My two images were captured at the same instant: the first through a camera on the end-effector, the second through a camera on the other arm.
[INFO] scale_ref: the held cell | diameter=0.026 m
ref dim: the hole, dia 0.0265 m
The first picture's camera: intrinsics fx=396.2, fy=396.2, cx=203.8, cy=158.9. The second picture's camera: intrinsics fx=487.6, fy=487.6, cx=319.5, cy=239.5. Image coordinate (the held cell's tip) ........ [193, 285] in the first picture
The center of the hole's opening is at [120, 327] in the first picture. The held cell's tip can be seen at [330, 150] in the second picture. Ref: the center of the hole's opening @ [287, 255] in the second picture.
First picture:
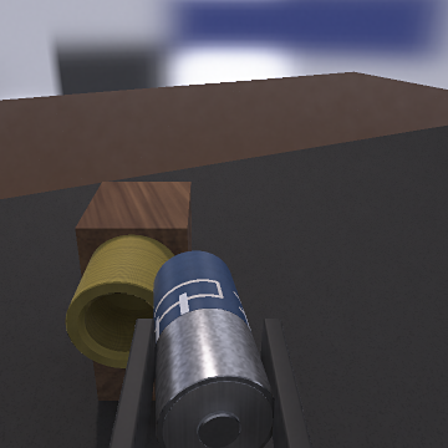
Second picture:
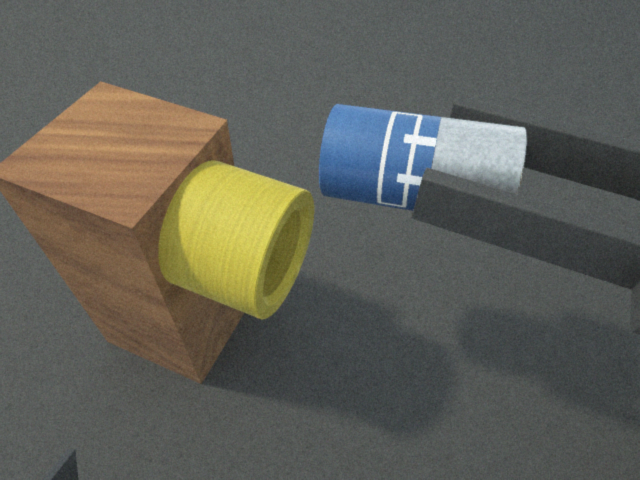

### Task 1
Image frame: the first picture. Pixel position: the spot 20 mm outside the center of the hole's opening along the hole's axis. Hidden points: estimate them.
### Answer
[108, 377]

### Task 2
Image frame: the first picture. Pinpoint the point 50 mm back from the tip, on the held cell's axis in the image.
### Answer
[218, 426]

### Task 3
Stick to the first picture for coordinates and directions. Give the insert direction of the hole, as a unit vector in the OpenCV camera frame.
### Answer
[0.00, -0.36, 0.93]

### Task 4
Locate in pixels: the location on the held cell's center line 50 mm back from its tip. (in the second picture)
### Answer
[513, 177]

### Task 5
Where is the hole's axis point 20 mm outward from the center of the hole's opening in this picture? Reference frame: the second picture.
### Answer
[352, 279]

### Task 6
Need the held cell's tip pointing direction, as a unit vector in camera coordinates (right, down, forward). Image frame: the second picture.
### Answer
[-0.96, -0.18, 0.21]

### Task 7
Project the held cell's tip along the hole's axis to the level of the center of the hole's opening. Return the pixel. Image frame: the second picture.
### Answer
[324, 149]

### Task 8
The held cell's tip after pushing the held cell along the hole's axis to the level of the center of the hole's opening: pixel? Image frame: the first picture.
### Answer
[193, 281]

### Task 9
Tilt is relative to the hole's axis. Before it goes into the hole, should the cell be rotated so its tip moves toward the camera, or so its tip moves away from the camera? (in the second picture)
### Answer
It should be rotated so its tip moves away from the camera.

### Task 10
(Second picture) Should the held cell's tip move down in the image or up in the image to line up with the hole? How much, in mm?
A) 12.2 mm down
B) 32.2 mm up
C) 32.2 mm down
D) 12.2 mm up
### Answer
C

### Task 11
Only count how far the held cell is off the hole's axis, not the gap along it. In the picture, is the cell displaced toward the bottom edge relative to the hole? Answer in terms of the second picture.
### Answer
No

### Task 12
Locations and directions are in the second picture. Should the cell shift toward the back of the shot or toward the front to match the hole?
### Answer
Toward the front

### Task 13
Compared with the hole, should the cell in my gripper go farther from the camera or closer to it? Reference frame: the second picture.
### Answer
It should go closer to the camera.

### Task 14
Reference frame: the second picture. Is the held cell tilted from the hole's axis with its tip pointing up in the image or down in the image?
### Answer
Down

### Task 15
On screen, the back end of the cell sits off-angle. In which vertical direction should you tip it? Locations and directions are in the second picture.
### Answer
Down
